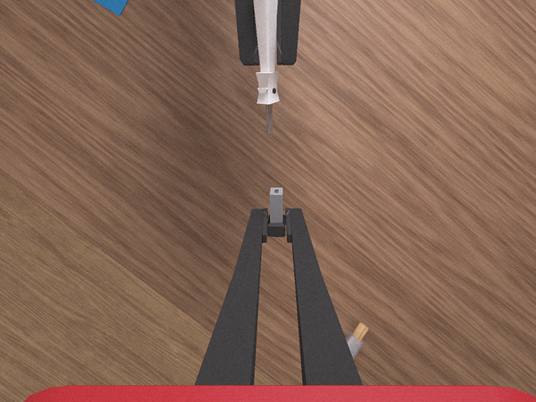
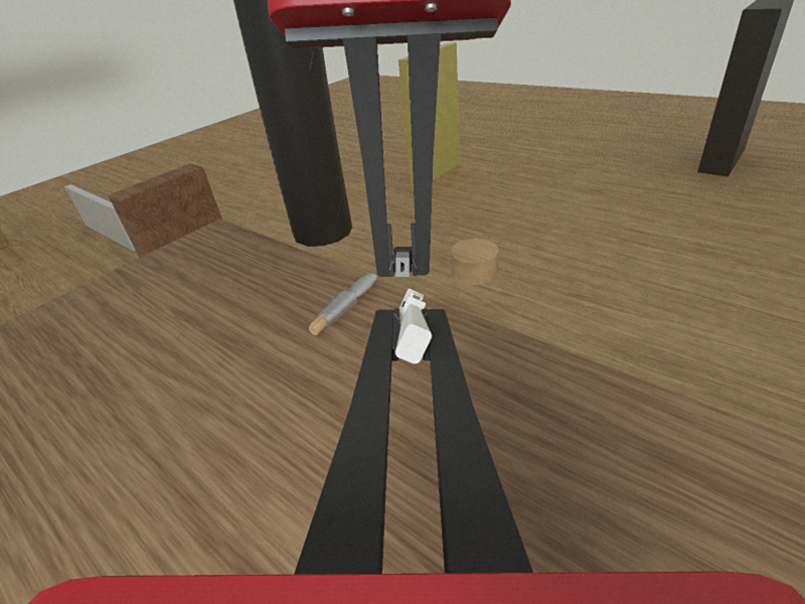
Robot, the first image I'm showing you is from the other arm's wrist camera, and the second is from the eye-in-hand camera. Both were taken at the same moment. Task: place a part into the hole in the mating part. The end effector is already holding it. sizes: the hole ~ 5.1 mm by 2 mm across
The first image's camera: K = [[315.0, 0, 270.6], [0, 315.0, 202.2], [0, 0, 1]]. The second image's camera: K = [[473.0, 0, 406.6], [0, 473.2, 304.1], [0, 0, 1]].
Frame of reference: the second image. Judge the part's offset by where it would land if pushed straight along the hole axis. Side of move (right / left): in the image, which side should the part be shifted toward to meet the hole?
Left
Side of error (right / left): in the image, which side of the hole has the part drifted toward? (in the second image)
Right
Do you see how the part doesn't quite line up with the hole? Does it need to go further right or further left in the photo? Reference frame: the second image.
It needs to go further left.
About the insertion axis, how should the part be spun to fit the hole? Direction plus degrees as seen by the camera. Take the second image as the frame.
CCW 24°
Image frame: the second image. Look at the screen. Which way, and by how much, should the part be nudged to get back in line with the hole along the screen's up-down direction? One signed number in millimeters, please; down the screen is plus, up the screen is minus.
-6.5 mm
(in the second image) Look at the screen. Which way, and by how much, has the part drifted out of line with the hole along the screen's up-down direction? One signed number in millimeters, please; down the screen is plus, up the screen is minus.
+6.5 mm
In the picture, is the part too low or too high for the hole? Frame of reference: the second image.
It's too low in the picture.
